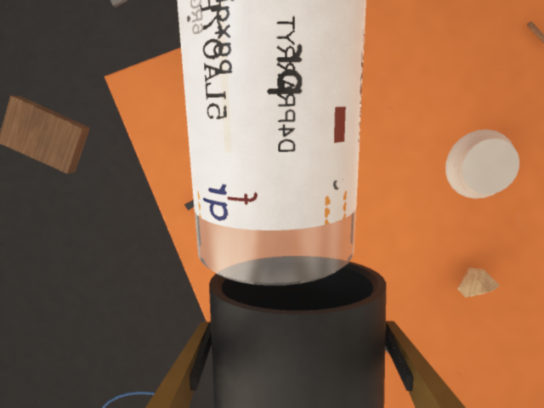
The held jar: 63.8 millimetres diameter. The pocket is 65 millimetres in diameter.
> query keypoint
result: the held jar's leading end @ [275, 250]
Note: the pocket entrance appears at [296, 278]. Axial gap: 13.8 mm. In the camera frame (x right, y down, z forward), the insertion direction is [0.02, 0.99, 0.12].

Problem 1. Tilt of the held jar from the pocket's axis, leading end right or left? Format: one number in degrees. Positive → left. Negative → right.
0
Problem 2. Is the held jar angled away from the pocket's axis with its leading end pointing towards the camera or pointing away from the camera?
away
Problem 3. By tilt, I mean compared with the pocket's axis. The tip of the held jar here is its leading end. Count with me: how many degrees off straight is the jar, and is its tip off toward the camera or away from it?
9 degrees, away from the camera.
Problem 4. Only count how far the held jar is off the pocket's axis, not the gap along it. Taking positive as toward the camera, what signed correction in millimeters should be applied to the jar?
-4.9 mm
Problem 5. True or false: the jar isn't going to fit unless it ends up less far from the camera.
False
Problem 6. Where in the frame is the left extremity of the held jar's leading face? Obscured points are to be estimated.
[205, 250]
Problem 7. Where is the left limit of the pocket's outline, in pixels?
[222, 278]
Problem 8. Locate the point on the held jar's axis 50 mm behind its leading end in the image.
[273, 128]
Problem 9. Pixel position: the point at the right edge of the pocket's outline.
[371, 277]
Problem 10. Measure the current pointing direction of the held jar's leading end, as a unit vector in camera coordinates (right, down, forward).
[0.02, 0.96, 0.28]
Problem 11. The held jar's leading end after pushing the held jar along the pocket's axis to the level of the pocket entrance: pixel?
[276, 282]
